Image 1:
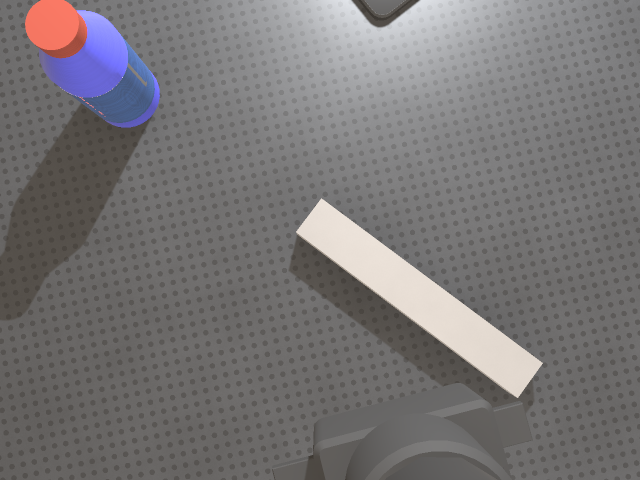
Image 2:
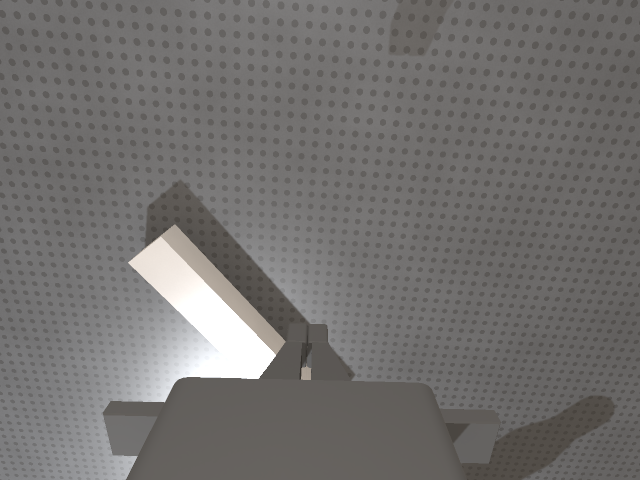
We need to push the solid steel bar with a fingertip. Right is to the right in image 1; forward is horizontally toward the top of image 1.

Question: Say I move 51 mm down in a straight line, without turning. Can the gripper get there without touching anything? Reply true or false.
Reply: true
